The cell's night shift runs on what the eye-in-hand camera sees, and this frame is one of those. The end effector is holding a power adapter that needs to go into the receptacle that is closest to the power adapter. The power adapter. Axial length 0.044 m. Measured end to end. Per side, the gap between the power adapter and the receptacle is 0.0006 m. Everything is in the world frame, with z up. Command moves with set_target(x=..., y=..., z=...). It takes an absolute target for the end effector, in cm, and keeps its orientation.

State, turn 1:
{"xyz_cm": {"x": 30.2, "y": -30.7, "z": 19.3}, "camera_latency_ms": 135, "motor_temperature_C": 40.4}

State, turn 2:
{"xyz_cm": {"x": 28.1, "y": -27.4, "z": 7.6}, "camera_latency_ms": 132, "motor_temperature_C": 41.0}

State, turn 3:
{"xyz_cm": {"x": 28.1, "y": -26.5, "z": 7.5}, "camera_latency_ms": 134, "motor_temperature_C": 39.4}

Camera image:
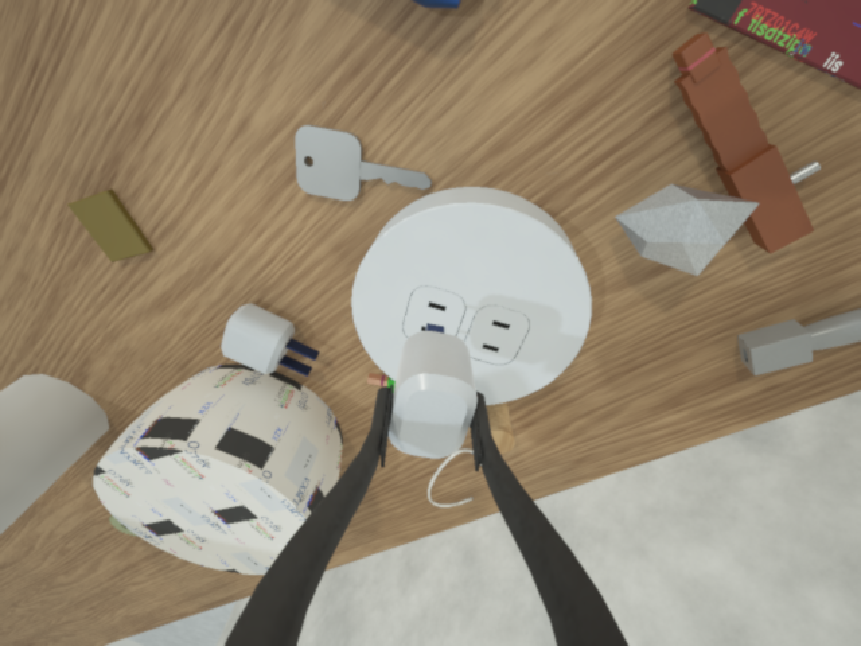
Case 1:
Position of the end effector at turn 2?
{"x": 28.1, "y": -27.4, "z": 7.6}

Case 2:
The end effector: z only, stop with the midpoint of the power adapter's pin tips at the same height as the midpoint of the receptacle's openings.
set_target(x=28.1, y=-26.5, z=5.1)

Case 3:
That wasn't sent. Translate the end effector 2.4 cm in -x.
set_target(x=25.7, y=-26.5, z=7.5)

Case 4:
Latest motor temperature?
39.4 C
